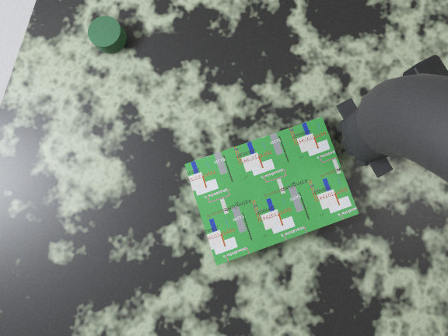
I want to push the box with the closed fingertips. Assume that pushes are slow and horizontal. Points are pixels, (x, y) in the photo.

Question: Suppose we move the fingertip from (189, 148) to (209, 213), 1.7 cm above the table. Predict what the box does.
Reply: It slides, and turns counterclockwise by about 30° (seen from above).
